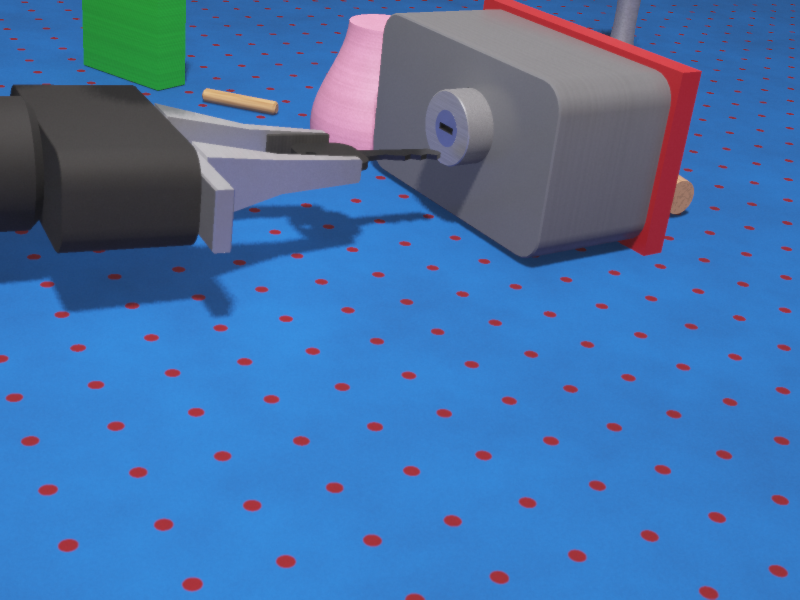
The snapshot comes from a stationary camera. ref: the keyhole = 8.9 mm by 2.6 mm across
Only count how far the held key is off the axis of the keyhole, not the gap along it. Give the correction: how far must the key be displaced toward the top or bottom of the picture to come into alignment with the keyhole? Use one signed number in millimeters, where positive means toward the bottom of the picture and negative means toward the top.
-9 mm
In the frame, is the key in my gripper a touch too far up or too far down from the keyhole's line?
down
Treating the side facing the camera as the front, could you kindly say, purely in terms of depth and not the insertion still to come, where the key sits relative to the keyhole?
Behind it
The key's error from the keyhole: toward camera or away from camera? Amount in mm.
Away from camera, 1 mm.
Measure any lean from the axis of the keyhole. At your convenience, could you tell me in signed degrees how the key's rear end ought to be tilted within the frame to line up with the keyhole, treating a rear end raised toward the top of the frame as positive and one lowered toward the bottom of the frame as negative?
-5°
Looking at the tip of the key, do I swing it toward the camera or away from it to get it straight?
Away
